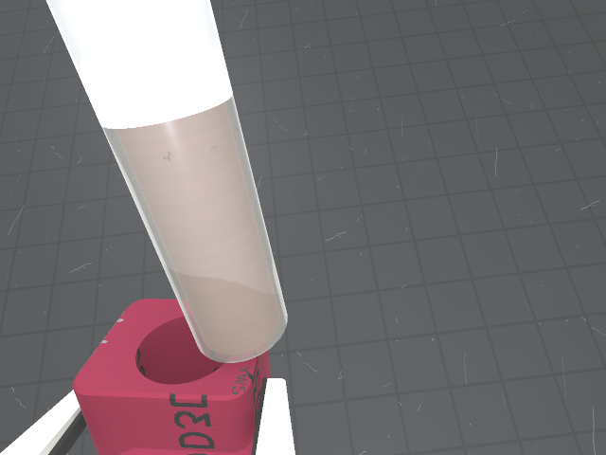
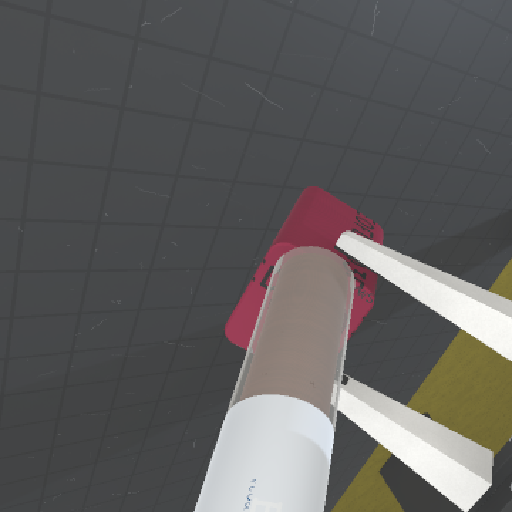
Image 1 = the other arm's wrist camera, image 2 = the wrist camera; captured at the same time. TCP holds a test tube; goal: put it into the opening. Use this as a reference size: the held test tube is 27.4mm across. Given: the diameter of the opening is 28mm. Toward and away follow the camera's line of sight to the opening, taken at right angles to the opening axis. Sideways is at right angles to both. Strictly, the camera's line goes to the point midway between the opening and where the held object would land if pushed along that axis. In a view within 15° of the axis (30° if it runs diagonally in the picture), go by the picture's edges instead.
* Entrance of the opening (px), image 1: x=187, y=345
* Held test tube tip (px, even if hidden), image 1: x=243, y=327
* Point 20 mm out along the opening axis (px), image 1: x=176, y=288
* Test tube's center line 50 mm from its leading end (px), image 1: x=191, y=173
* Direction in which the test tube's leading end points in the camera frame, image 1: [0.16, 0.84, 0.51]
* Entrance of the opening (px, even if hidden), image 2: x=307, y=315
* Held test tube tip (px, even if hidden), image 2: x=314, y=278
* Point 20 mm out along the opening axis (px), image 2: x=297, y=345
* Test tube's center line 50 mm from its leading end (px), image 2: x=289, y=386
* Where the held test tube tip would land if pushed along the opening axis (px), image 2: x=316, y=275
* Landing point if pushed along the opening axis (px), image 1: x=243, y=334
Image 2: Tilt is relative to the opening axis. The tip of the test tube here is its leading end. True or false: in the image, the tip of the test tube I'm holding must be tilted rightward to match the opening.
True
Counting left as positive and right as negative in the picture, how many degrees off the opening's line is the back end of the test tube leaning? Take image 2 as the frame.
-3.8°
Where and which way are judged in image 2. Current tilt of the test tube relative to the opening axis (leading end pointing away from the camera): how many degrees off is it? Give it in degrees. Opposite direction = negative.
-9.4
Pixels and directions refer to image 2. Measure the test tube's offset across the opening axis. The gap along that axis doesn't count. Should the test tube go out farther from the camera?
Yes
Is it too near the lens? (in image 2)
Yes
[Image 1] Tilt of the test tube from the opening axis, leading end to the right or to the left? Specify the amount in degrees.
Right, 9.8 deg
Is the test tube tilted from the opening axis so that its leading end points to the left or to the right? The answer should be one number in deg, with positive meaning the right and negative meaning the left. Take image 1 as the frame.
9.8
